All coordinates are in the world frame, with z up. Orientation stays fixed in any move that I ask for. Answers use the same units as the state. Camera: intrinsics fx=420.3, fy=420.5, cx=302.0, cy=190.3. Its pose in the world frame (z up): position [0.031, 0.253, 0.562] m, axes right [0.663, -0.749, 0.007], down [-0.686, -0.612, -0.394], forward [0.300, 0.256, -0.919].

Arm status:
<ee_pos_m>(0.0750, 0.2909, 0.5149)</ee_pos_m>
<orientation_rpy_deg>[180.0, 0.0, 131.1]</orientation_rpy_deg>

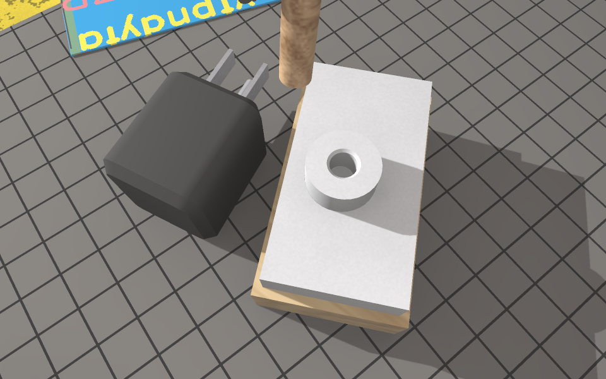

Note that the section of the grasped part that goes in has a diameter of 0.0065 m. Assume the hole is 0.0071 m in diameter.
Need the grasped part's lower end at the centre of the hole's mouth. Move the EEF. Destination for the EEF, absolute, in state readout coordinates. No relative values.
(0.0791, 0.2785, 0.4874)
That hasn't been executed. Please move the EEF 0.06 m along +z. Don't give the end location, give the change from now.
(0.0000, 0.0000, 0.0600)
